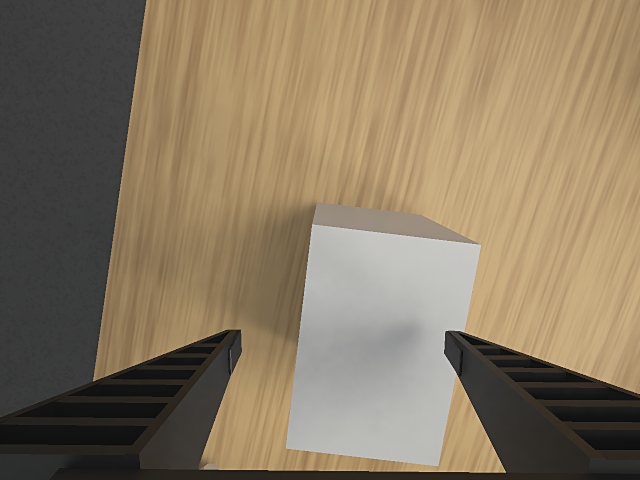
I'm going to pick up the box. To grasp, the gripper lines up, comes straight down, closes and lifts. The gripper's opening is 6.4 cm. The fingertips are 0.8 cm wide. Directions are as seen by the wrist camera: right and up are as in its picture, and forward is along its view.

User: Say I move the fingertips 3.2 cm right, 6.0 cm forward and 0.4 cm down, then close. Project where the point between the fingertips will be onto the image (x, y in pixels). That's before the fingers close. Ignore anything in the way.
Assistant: (404, 316)

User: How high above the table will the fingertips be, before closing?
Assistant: 4.5 cm

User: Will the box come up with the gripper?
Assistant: No
